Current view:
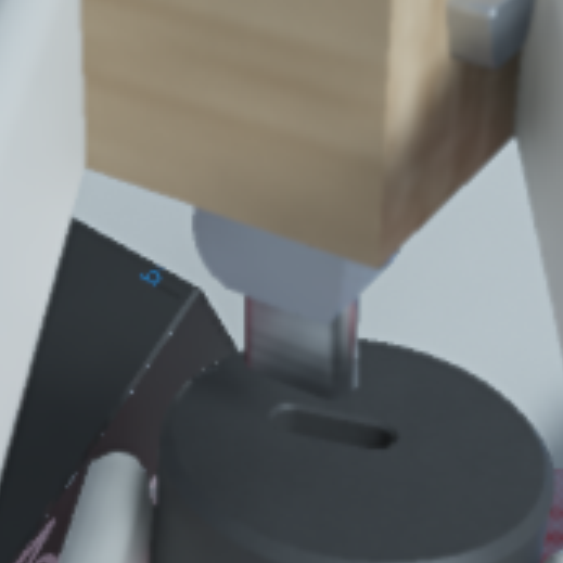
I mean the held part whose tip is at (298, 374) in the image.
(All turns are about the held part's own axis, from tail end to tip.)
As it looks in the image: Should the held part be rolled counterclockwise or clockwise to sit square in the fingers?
Counterclockwise

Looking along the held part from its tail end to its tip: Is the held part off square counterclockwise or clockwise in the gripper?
Clockwise

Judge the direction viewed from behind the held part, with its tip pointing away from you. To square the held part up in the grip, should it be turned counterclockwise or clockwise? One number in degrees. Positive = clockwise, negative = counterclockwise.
-30
